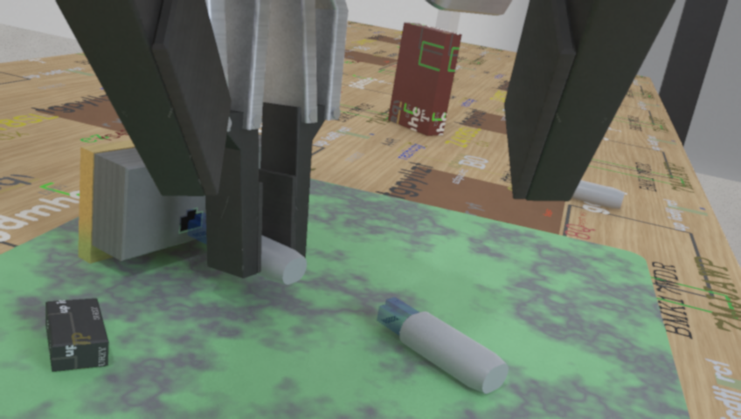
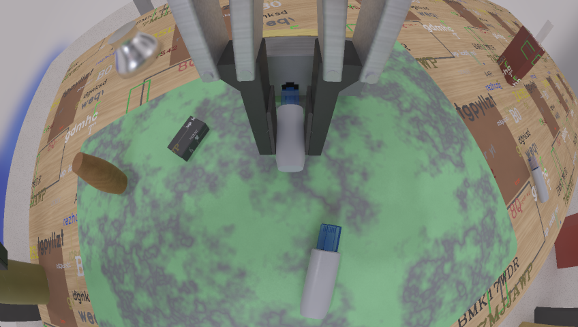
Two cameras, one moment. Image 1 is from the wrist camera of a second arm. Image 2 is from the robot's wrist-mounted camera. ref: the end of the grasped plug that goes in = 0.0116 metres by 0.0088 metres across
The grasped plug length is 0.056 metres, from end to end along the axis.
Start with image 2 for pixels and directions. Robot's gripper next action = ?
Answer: It's lined up and straight, so push it straight in.
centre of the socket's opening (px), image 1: (191, 222)
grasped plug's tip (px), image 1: (198, 225)
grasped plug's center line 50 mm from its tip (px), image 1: (284, 265)
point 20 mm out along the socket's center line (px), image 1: (223, 237)
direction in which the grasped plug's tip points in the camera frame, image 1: [-0.81, -0.31, 0.51]
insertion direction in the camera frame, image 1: [-0.80, -0.31, 0.51]
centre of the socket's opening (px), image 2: (290, 87)
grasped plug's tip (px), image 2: (290, 92)
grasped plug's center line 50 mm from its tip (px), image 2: (290, 159)
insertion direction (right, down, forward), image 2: [-0.01, -0.92, 0.38]
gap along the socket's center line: 4.4 mm
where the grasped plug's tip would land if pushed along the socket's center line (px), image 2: (290, 87)
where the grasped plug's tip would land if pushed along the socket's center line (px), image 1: (191, 222)
